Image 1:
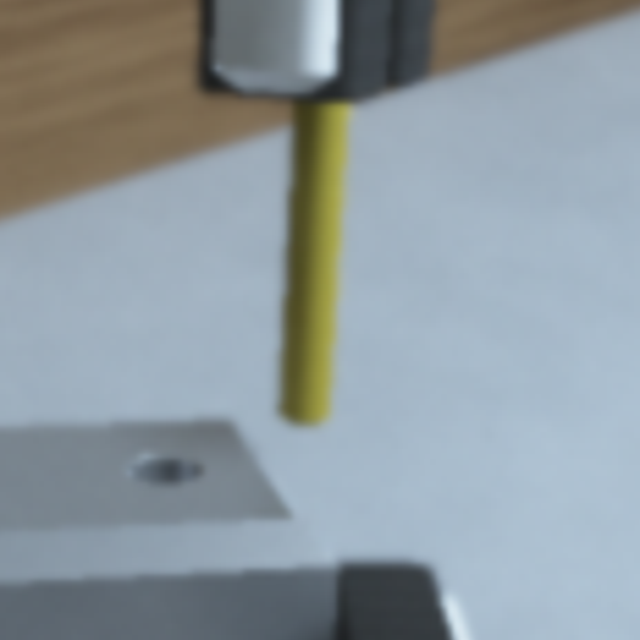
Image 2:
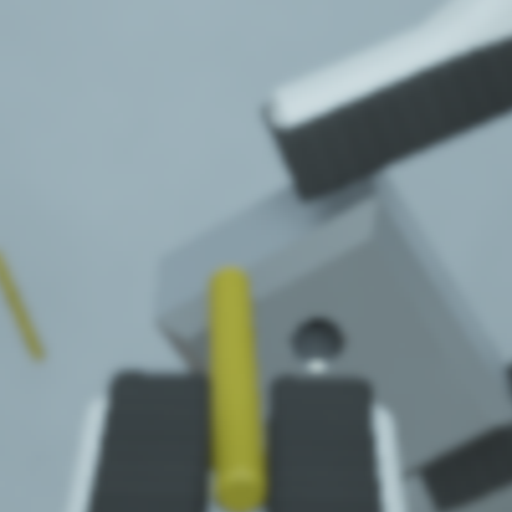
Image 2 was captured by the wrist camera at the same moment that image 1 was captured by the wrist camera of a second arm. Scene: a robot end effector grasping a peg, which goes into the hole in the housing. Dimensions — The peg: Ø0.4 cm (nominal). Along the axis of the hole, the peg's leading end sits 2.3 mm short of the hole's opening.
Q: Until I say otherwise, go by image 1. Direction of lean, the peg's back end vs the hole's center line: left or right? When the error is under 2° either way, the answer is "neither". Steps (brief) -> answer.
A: Tip at [303, 420]
20 mm back along its center line: [318, 159]
If it were straight, that would be at [317, 158]
The difference has a component of 0.1 px right
At about 14.02 px/mm, that's 0.1 / 14.02 = 0.0 mm
Its back end leans asin(0.0 / 20) = 0° that way
So: neither
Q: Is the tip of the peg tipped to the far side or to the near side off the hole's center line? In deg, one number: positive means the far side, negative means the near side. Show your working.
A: If it were straight, the peg would be seen about 71° from end-on
It's seen about 69° from end-on
Its back end leans 71 - 69 = 2° to the near side, so its tip points to the far side
So: 2
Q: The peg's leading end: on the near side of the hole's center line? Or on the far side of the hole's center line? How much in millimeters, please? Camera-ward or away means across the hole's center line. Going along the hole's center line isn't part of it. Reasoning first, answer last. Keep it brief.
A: Image 1: tip at [303, 420], hole at [164, 469]
Image 2: tip at [229, 283], hole at [317, 342]
Let g be the gap along the axis, d the offset away from image 1's camera, and s the offset to the right in image 1
s ≈ 10.1 mm
In image 1 it looks 4.0 mm out along the axis: 0.93 g + 0.36 d - 0.02 s = 4.0
In image 2 it looks -7.7 mm across the axis (right is positive): -0.98 d - 0.21 s = -7.7
Solving: g = 2.3 mm, d = 5.7 mm
So: far side, 5.7 mm
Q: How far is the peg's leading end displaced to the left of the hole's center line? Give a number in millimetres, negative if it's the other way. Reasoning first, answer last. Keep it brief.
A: Tip at [303, 420], hole at [164, 469]
Gap along the axis ≈ 2.3 mm
Pushed straight in, it lands at [301, 449]
Its miss has a component of 136.7 px right
Scale that way ≈ 13.57 px/mm
Offset = 136.7 / 13.57 = 10.1 mm
So: -10.1
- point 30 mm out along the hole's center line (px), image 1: [176, 54]
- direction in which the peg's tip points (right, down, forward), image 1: [-0.03, 0.96, 0.29]
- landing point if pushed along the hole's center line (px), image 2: [229, 271]
